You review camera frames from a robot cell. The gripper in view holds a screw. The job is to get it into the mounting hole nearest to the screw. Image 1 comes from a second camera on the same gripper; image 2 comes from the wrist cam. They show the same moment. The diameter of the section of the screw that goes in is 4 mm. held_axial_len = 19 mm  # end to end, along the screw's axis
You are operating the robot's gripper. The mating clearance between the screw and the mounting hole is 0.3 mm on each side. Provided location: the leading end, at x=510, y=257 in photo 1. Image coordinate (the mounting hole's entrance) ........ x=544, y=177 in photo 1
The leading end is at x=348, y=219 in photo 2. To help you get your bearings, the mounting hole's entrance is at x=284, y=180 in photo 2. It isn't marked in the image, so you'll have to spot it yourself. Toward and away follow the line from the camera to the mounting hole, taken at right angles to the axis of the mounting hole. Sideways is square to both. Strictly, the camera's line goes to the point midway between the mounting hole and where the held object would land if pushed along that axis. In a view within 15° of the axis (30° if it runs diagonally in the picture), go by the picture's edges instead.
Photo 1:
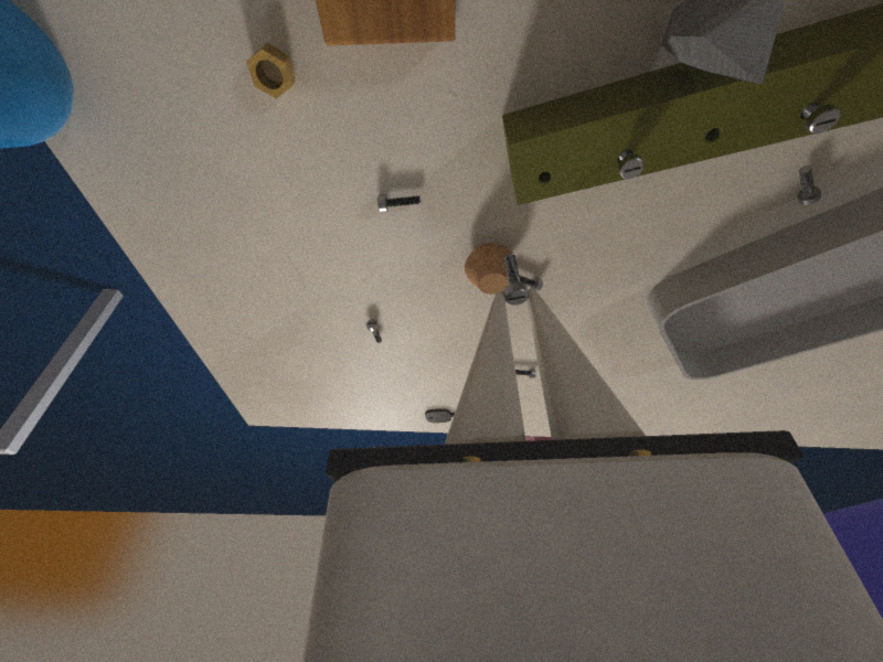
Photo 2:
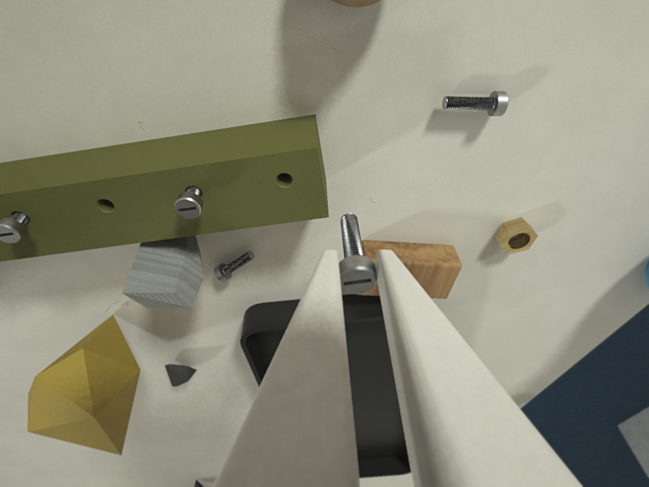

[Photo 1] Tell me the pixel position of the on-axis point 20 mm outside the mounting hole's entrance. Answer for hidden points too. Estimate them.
x=554, y=209

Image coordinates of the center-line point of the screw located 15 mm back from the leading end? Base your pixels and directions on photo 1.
x=515, y=288

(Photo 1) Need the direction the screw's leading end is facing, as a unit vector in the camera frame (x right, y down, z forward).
[0.00, -0.80, 0.61]

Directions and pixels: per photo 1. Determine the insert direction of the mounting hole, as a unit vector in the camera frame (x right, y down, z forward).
[0.00, -0.80, 0.61]

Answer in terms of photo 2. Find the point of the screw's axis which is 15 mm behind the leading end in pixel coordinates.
x=355, y=266

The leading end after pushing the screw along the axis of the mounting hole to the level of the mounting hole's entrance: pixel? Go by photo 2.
x=339, y=152

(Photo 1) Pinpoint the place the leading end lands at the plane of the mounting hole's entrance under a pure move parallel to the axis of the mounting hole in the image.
x=500, y=203

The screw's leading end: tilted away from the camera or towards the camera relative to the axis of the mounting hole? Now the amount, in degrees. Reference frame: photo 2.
0°

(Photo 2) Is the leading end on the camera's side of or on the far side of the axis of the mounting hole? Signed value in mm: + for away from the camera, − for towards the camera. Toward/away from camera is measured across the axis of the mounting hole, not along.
-9.1

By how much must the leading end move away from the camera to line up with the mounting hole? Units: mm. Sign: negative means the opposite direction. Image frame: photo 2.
9.1
